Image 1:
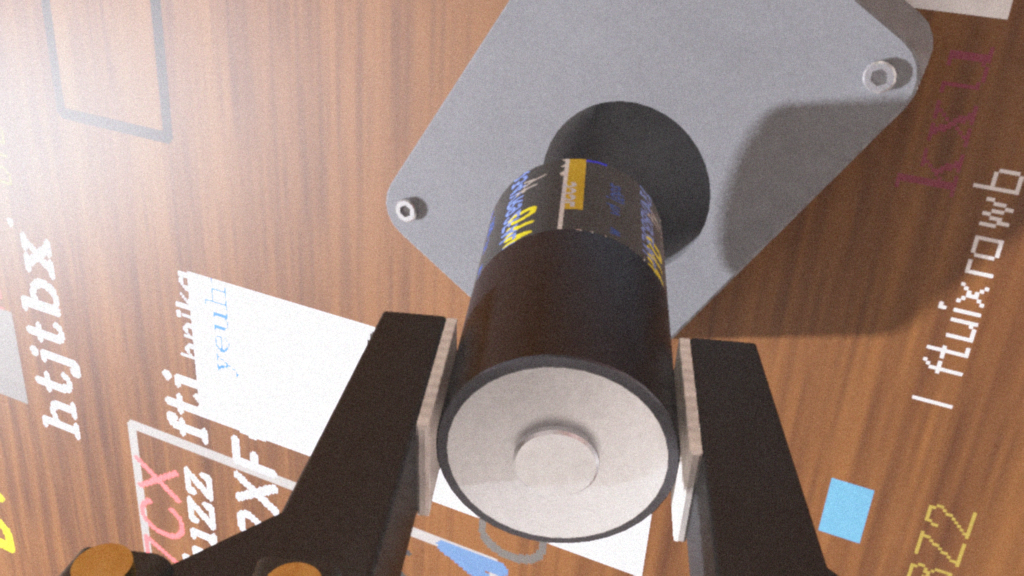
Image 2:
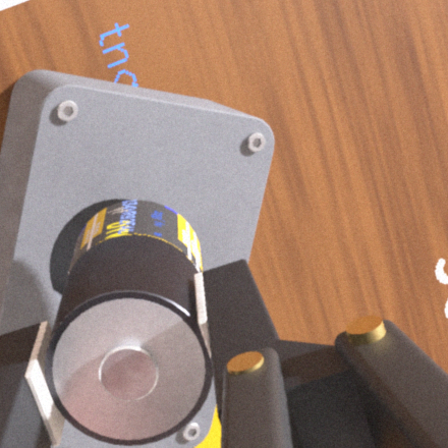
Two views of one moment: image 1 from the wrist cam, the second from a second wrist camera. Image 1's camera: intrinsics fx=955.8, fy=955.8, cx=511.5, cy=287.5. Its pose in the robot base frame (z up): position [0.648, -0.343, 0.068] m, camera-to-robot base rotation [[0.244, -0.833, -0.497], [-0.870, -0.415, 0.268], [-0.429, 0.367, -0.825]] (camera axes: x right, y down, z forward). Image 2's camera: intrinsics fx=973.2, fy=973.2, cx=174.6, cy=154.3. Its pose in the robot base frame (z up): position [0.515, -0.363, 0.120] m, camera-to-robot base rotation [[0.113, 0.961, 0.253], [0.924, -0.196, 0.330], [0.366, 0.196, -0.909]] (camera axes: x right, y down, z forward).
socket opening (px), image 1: (623, 189)
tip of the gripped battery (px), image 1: (575, 237)
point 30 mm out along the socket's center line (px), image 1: (548, 252)
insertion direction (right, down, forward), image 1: [0.43, -0.37, 0.83]
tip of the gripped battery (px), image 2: (137, 260)
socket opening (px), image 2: (113, 262)
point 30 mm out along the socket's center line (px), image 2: (162, 309)
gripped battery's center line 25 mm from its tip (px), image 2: (134, 308)
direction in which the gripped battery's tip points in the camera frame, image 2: [-0.01, -0.23, 0.97]
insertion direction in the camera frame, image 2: [-0.37, -0.20, 0.91]
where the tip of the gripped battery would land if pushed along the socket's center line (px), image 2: (116, 241)
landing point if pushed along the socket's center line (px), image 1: (607, 210)

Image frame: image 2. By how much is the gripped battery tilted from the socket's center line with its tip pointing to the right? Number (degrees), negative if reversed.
+21

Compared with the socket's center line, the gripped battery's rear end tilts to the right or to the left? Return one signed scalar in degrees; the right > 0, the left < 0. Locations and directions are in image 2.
-21

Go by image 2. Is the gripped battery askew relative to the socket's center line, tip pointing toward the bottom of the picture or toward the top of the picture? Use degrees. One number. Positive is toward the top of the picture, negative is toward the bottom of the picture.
+1

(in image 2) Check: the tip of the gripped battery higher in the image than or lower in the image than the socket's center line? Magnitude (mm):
5 mm higher
